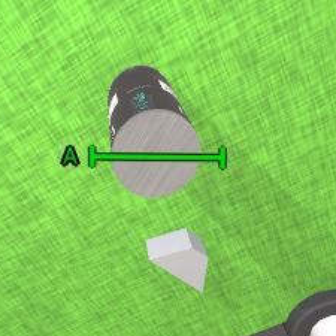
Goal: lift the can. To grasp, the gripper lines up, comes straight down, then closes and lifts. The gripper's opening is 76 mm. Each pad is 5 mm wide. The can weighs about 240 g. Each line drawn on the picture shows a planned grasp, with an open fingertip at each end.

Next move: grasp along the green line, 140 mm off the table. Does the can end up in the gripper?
No
